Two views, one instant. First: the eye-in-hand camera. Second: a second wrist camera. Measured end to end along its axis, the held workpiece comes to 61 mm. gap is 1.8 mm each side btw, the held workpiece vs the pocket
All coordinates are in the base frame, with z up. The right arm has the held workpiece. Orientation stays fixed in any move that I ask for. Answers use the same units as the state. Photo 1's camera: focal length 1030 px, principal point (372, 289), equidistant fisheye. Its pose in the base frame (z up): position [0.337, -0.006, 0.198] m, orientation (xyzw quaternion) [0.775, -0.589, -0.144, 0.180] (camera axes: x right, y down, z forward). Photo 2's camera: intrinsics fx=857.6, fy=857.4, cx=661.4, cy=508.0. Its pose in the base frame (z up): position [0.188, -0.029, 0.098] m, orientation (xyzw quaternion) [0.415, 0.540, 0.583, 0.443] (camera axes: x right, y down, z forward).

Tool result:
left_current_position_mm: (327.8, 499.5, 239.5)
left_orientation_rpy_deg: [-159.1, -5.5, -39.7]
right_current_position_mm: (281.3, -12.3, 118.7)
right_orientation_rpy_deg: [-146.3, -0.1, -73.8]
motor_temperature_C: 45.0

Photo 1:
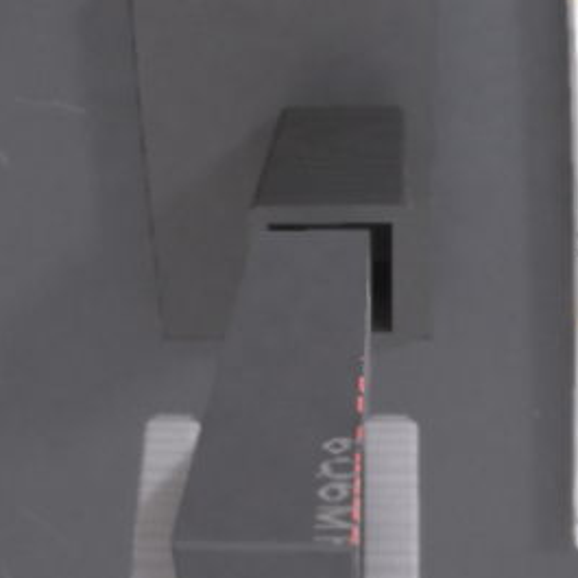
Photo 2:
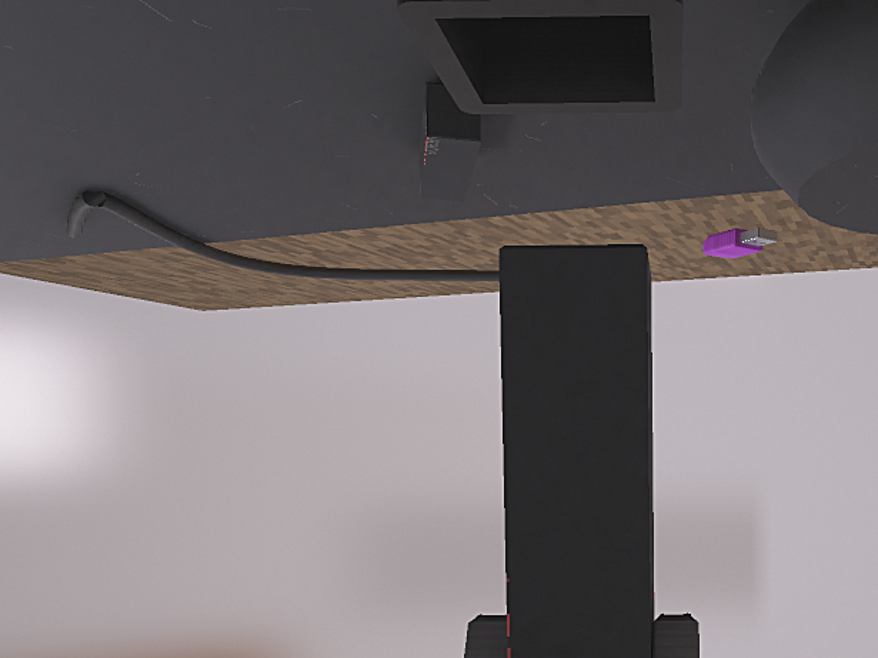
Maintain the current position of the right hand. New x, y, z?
(281.3, -12.3, 118.7)
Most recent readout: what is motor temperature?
45.0 C
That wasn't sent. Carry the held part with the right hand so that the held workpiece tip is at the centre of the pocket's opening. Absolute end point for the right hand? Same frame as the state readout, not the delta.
(274.0, -15.6, 102.4)
